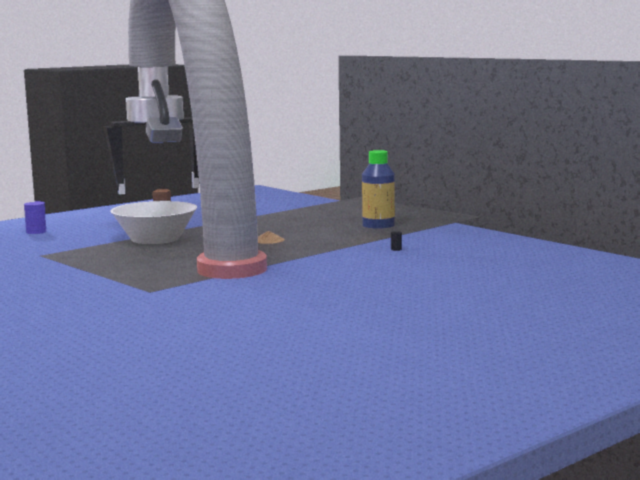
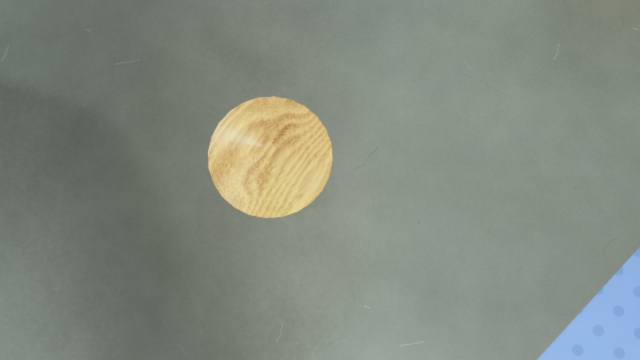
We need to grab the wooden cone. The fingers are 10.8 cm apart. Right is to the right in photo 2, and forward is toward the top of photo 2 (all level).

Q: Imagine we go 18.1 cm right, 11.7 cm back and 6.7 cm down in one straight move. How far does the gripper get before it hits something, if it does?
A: About 11.8 cm
